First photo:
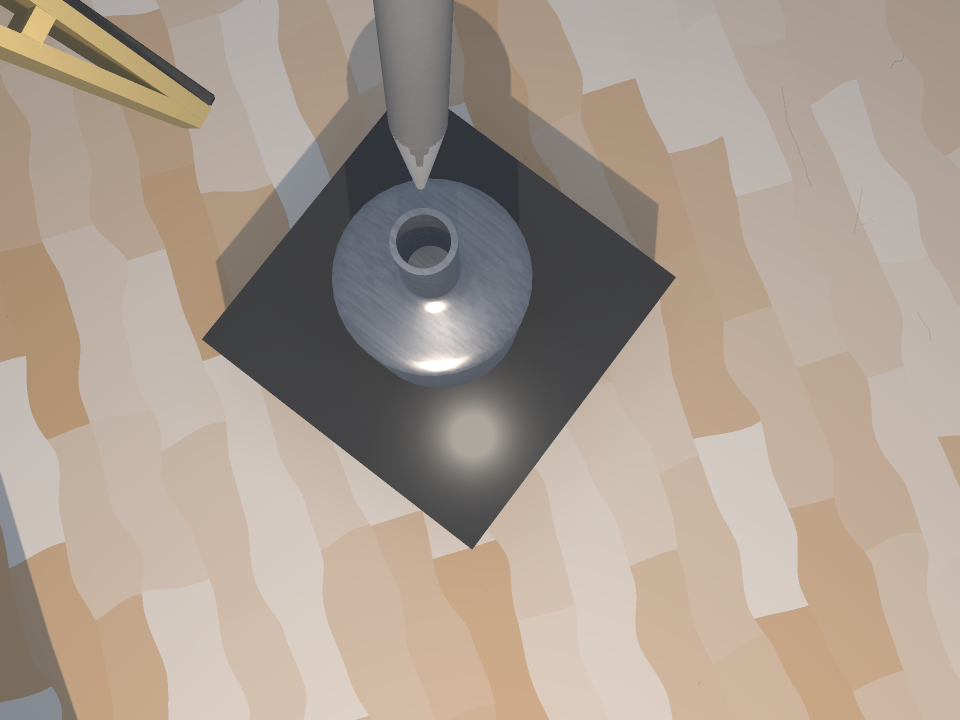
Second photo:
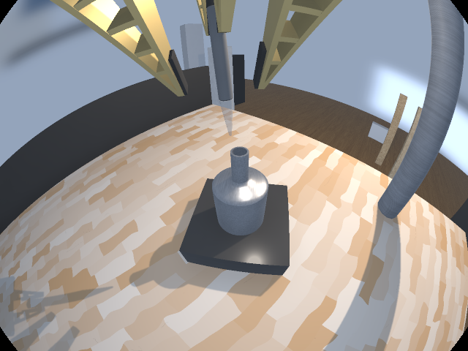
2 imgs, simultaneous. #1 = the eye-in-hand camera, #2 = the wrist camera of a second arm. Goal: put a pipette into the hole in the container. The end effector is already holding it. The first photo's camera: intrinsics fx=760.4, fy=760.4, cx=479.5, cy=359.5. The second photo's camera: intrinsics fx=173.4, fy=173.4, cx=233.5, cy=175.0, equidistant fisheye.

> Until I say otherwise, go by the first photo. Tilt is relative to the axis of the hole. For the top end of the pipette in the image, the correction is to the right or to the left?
left

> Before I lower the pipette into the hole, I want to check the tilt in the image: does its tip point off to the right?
No

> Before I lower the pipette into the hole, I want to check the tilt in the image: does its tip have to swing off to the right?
Yes

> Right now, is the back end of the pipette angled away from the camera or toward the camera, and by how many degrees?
Away from the camera, 2 degrees

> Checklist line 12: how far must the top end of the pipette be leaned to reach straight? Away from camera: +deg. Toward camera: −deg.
-2°

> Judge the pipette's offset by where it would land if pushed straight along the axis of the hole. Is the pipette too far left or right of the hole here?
right

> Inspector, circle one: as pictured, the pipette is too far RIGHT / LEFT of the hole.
Right

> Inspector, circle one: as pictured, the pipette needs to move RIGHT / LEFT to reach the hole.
Left

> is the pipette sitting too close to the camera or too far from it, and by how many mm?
too far from the camera, 8 mm

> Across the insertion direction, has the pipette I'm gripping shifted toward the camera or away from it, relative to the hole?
It has shifted away from the camera.

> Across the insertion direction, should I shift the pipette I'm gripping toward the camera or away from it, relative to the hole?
I should shift it toward the camera.
